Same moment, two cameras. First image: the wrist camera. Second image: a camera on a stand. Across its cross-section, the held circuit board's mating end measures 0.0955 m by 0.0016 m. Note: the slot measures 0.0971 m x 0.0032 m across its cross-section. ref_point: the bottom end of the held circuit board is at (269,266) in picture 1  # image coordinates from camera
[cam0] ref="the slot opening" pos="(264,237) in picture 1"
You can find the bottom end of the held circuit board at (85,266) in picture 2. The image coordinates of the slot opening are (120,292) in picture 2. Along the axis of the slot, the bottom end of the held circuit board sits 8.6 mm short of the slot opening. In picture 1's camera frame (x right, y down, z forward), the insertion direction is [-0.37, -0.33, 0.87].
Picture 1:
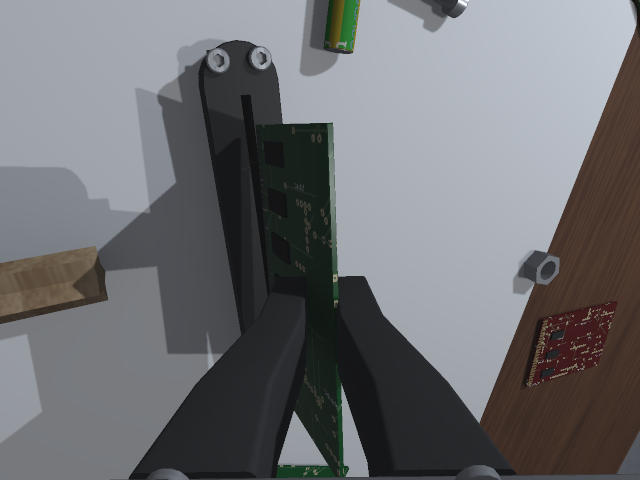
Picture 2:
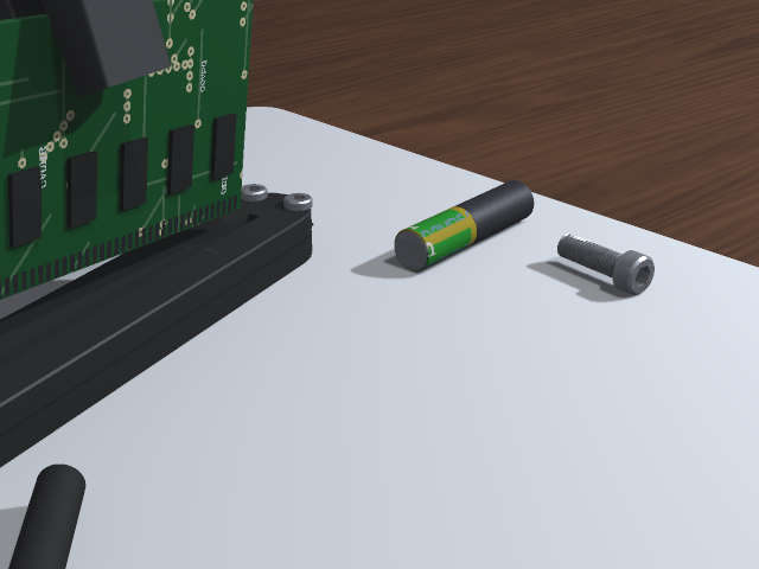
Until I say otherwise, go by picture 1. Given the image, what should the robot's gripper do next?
Tilt the held circuit board's tail end 4 degrees left and 5 degrees down in the image, pivoting on its leading end. Turn it 4 degrees counterclockwise, as seen from its tail end. Move the held circuit board 0.6 mm right and 7.9 mm up in the image. Then push it straight in.
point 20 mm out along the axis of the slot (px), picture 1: (279,257)
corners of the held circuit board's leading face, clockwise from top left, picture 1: (255,132), (260,132), (280,377), (277,378)
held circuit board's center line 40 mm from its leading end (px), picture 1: (319,312)
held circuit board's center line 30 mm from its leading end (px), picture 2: (86,117)
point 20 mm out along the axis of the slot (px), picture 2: (110,199)
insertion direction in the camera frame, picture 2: [0.00, 0.91, 0.42]
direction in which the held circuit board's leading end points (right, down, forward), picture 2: [-0.10, 0.91, 0.39]
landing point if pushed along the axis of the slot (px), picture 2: (89,305)
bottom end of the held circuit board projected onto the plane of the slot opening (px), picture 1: (263,257)
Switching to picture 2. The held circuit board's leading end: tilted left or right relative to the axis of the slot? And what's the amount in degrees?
left, 6 degrees
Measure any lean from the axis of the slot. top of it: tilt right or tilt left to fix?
left
